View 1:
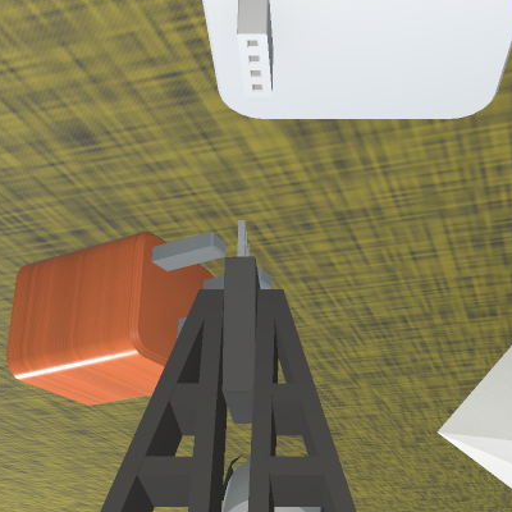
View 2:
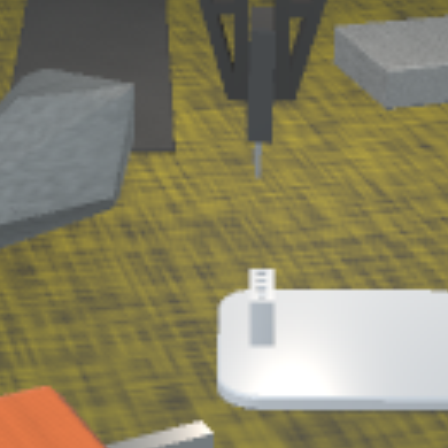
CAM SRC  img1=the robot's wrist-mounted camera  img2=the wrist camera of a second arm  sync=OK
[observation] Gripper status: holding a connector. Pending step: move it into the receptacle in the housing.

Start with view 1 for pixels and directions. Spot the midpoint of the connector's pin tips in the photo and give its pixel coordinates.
(244, 239)
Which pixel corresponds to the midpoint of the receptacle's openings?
(255, 66)
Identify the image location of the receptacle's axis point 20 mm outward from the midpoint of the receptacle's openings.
(252, 174)
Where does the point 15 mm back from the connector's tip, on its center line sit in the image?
(244, 326)
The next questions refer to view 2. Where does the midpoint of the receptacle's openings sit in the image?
(262, 284)
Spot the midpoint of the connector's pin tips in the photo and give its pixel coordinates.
(256, 165)
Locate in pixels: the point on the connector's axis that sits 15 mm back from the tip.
(260, 87)
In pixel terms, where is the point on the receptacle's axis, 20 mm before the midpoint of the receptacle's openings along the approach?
(263, 189)
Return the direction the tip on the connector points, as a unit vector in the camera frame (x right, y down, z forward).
[-0.04, 0.91, 0.41]
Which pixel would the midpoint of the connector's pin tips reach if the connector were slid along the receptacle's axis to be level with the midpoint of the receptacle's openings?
(255, 299)
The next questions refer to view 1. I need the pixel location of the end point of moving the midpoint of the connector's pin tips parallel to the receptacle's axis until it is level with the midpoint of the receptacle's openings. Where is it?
(249, 92)
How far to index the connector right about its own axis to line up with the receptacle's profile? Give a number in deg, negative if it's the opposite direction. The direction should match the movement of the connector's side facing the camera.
0
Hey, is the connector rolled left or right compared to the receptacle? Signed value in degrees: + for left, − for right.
0
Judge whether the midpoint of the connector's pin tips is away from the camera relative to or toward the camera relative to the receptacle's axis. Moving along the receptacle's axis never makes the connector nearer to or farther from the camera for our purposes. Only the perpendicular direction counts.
Away
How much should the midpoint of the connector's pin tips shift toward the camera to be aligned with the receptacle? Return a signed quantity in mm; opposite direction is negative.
6.7
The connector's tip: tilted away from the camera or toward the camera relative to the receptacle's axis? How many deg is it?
1° away
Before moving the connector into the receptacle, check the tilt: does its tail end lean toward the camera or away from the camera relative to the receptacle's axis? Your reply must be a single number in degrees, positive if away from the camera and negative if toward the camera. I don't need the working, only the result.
-1
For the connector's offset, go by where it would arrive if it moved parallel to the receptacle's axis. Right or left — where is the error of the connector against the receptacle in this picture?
Left
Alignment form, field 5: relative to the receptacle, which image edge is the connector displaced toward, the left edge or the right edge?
Left edge
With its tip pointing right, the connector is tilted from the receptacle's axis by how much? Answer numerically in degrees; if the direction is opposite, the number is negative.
-1
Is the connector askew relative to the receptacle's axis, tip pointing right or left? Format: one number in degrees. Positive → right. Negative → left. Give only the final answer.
-1
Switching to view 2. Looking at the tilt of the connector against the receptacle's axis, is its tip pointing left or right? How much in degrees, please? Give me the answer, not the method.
1° left
